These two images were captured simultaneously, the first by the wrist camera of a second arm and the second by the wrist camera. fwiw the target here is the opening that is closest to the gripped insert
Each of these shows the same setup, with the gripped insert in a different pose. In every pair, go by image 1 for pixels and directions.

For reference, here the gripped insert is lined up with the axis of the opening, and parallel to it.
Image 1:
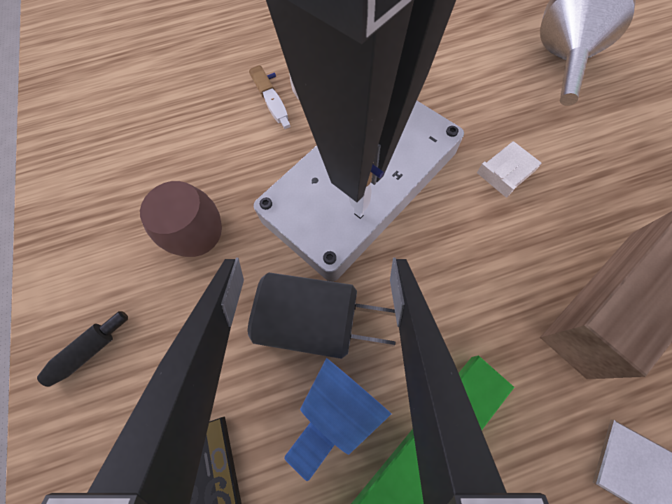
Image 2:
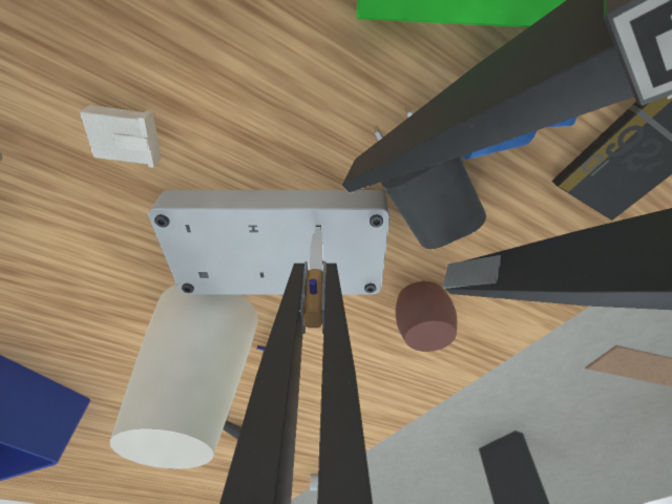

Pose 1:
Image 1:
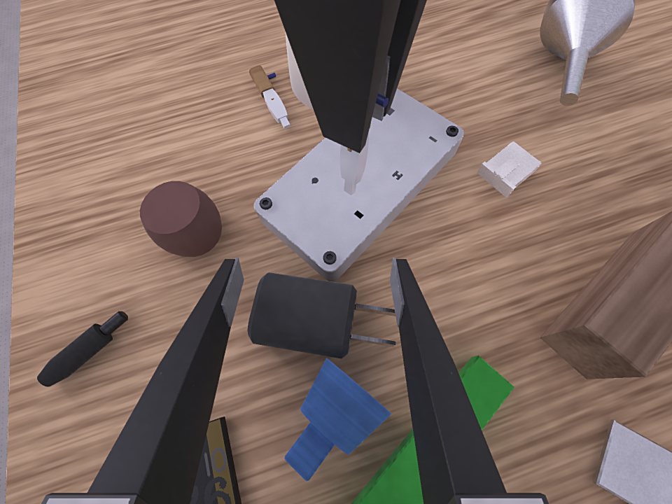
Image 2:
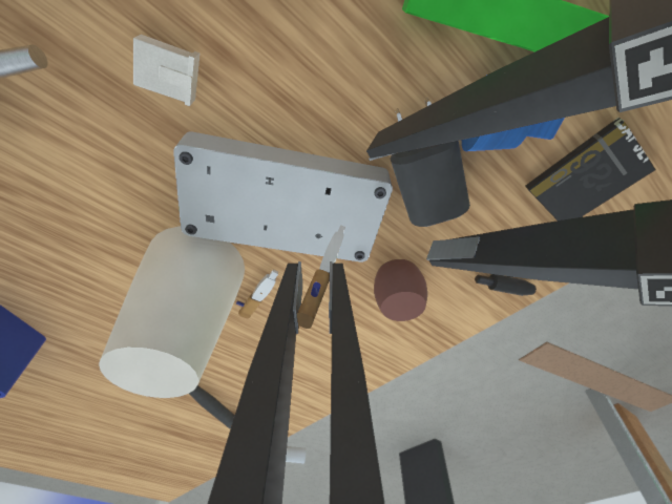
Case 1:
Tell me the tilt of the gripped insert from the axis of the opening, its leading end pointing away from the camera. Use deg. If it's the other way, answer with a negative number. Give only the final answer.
-15
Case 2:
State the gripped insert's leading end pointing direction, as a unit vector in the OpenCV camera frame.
[-0.05, 0.60, 0.80]

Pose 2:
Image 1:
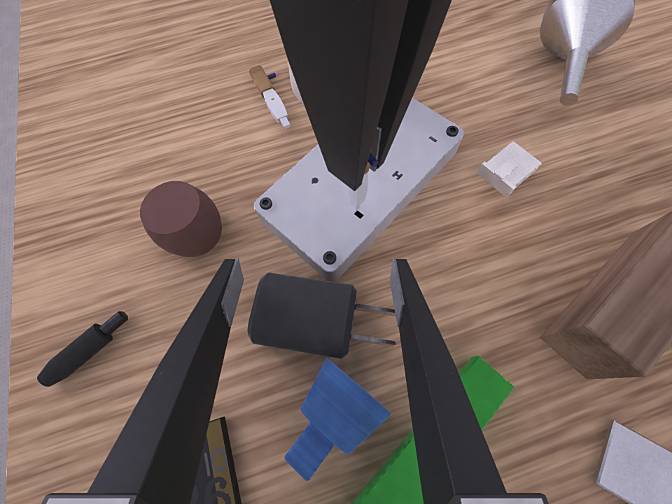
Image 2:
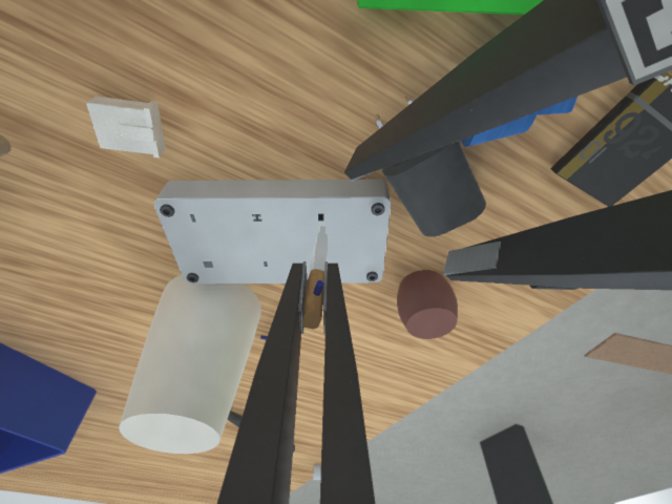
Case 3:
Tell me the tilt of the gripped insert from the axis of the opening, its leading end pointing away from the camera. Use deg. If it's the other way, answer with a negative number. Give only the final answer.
-2
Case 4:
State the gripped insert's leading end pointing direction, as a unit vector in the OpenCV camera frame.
[0.02, 0.41, 0.91]

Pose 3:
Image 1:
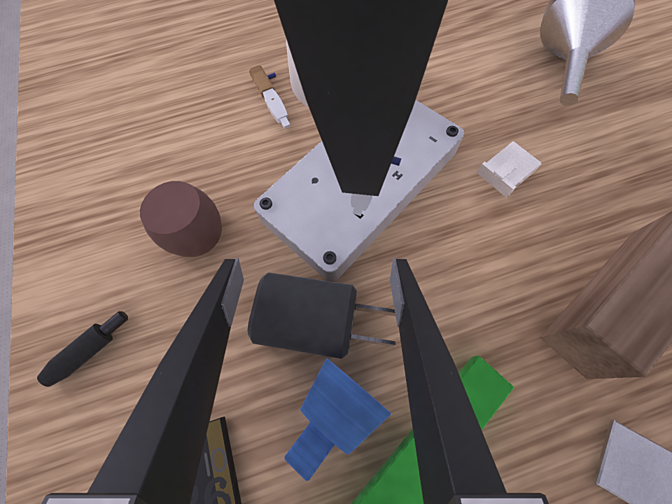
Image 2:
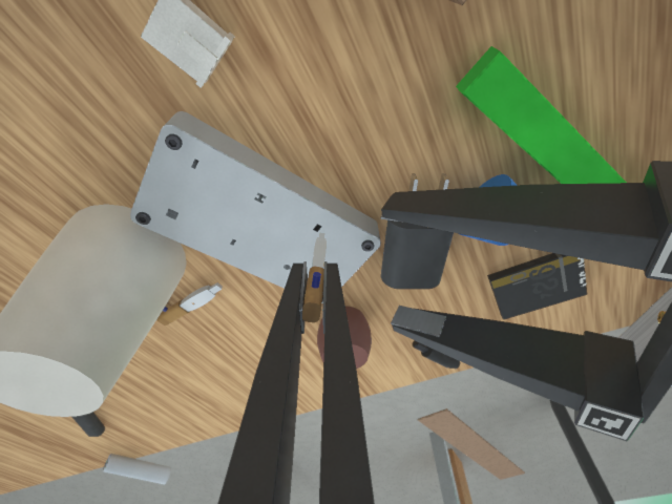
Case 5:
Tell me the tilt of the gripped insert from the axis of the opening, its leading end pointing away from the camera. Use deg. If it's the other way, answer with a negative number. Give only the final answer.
-2
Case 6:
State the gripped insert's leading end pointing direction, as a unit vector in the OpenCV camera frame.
[-0.08, 0.40, 0.91]

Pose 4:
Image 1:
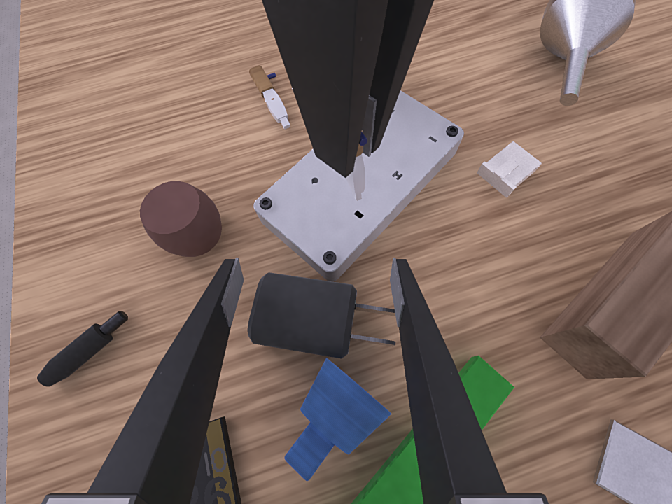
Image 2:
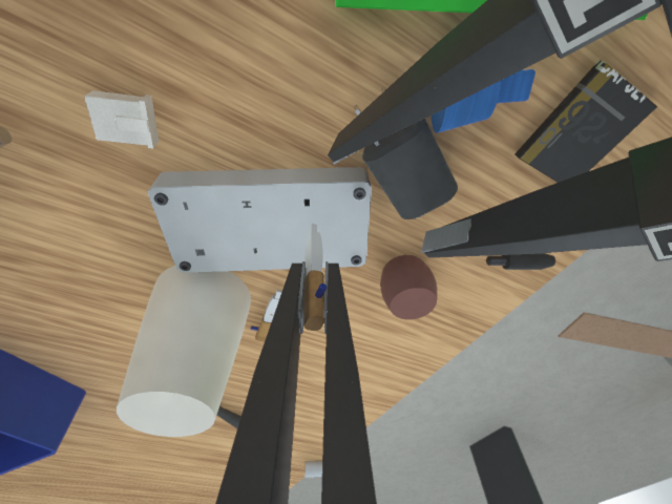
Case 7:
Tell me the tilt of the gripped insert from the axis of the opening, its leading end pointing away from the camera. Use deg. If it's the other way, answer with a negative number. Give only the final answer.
-3
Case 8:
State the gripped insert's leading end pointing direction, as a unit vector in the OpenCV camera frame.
[0.12, 0.43, 0.90]

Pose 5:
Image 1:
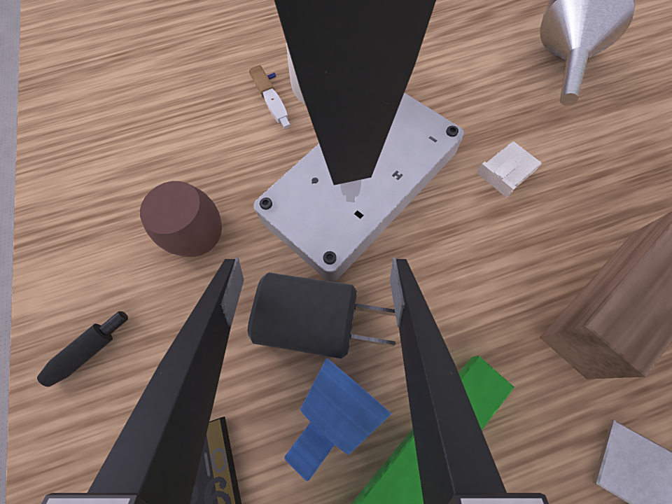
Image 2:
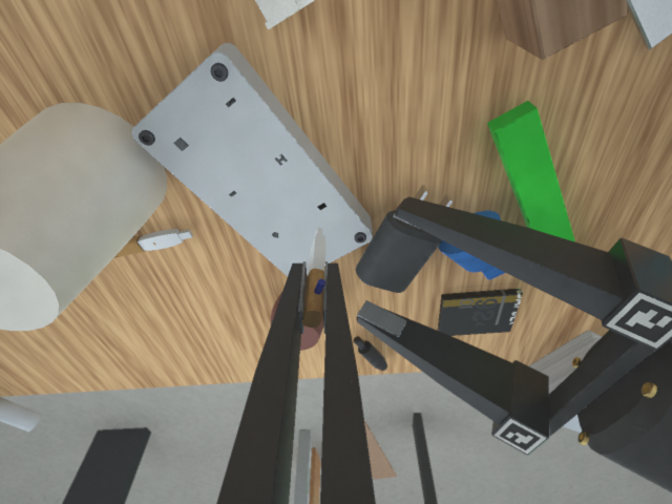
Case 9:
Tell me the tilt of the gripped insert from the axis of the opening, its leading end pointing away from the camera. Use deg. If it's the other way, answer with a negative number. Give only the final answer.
-1
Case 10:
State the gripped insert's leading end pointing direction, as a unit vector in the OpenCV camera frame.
[0.03, 0.39, 0.92]
